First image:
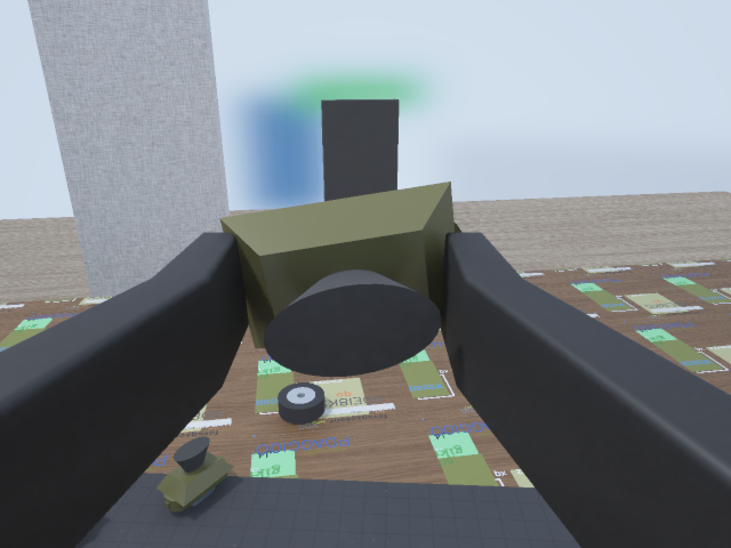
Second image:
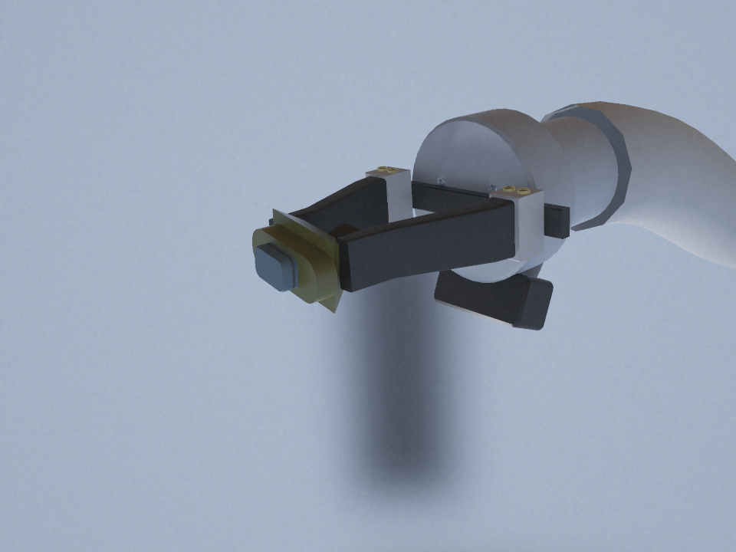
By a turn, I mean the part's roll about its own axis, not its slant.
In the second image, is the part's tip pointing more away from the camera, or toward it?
Toward
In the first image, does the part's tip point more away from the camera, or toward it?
Away
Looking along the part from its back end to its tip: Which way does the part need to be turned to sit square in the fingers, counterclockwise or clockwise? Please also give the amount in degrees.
Clockwise, 8.3°
